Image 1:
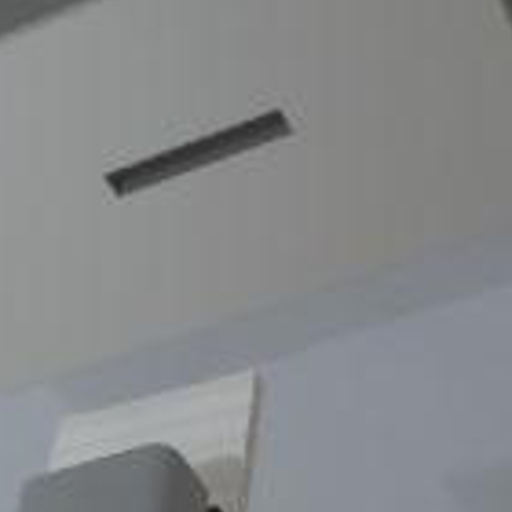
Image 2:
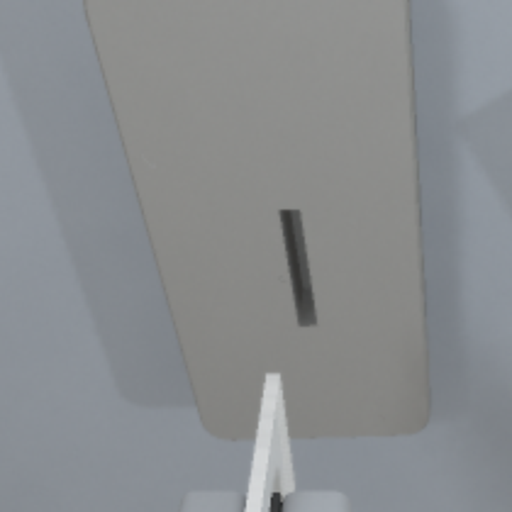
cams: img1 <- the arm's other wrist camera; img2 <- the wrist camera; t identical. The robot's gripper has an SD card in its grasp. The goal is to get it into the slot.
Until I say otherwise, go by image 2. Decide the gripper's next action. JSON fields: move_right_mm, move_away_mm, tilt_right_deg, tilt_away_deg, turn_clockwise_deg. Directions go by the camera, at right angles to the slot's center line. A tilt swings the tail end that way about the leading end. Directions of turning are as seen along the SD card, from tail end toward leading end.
{"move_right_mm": -0.4, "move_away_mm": -0.3, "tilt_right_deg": 0, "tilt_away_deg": 2, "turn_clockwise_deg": -2}
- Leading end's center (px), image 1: x=160, y=400
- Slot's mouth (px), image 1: x=197, y=154
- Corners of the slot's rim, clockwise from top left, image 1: x=102, y=175, x=279, y=108, x=293, y=132, x=118, y=197
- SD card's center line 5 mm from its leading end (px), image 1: x=154, y=434
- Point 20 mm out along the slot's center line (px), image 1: x=181, y=256
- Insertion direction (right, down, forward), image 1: [-0.01, -0.79, 0.62]
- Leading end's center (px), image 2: x=281, y=432
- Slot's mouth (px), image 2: x=299, y=271
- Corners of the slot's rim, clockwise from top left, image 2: x=278, y=210, x=300, y=209, x=317, y=325, x=298, y=326
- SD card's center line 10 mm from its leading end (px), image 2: x=276, y=474
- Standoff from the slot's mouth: 45 mm
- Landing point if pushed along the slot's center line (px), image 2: x=301, y=272
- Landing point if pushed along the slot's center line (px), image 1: x=198, y=151
